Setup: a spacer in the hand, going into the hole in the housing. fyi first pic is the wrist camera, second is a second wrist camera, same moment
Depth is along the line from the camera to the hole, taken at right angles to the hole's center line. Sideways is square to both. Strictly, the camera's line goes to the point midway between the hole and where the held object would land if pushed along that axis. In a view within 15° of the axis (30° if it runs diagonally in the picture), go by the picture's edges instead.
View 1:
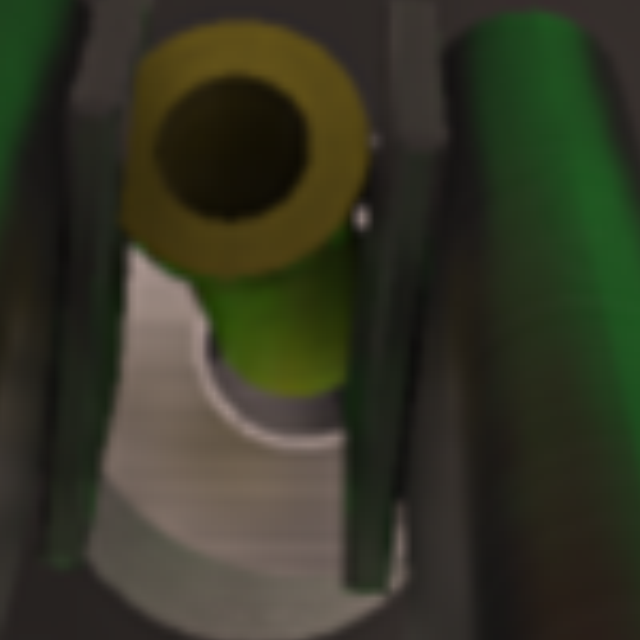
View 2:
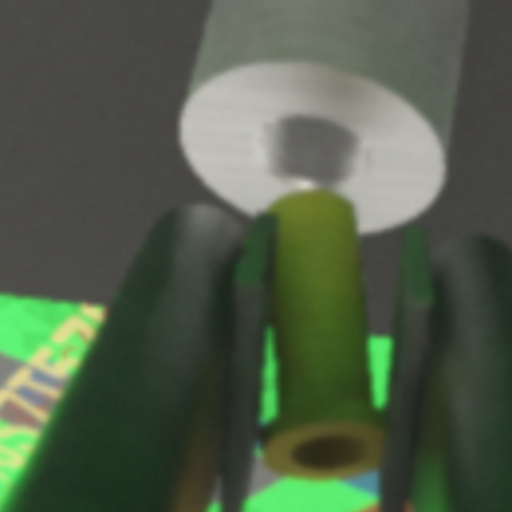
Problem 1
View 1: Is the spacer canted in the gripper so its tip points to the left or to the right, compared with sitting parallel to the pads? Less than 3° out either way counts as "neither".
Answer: Right

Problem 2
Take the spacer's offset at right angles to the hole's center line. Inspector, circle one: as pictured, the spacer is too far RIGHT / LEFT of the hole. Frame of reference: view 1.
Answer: Left

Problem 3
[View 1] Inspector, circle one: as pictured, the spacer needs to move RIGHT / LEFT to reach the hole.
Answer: Right

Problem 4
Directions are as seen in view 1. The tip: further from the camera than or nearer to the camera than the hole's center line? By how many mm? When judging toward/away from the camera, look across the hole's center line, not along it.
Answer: Nearer, 0.9 mm

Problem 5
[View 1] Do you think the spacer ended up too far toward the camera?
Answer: Yes
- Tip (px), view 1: (296, 316)
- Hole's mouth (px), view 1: (300, 345)
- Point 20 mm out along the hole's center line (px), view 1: (354, 230)
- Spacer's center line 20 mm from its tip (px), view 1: (244, 177)
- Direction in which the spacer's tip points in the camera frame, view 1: [0.09, 0.30, 0.95]
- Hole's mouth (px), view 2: (312, 155)
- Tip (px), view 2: (310, 216)
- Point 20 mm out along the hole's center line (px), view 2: (273, 338)
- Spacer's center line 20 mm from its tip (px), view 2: (326, 415)
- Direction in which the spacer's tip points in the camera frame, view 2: [-0.10, -0.88, 0.46]
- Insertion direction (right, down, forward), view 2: [0.14, -0.87, 0.48]
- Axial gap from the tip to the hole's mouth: 7.3 mm
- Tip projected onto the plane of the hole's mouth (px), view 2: (323, 152)
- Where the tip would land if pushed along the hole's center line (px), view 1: (279, 353)

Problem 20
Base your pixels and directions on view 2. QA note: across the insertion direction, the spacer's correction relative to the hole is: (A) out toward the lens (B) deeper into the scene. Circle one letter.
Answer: B

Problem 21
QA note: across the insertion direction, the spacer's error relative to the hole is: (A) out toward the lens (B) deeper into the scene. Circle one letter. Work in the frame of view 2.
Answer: A
